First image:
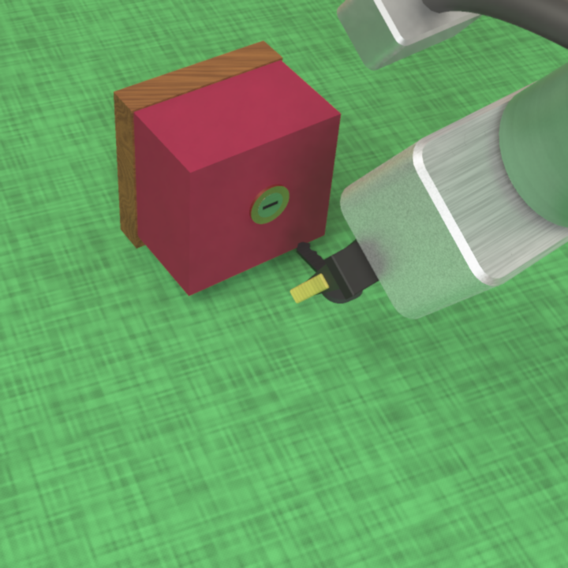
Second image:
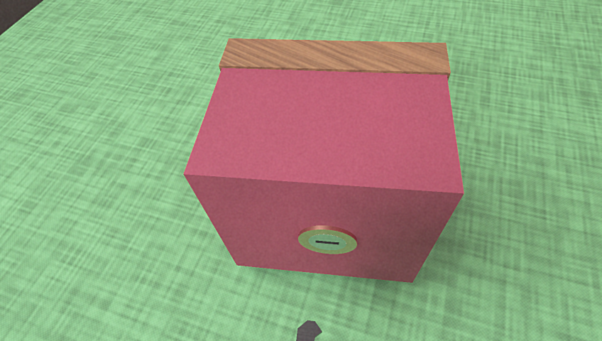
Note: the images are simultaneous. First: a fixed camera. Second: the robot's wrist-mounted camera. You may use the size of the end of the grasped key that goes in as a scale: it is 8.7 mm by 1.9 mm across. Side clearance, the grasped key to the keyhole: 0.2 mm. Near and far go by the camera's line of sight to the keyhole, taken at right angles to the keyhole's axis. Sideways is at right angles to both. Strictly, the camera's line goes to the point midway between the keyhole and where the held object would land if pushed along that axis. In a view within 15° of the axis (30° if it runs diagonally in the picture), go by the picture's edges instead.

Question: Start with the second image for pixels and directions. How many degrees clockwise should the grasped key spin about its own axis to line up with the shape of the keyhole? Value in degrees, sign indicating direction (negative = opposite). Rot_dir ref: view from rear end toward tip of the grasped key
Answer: -4
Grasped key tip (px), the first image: (300, 243)
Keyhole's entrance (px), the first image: (270, 205)
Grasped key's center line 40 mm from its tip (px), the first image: (351, 296)
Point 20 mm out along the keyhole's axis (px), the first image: (294, 229)
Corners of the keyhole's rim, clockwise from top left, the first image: (262, 206), (278, 200), (277, 203), (262, 210)
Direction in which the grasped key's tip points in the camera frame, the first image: [-0.58, -0.62, 0.53]
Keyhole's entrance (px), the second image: (327, 242)
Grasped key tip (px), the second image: (311, 321)
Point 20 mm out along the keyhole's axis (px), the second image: (322, 294)
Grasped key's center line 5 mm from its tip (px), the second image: (309, 336)
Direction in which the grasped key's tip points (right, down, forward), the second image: [0.12, -0.82, 0.56]
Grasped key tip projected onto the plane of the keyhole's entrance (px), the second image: (319, 242)
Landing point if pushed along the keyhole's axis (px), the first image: (265, 207)
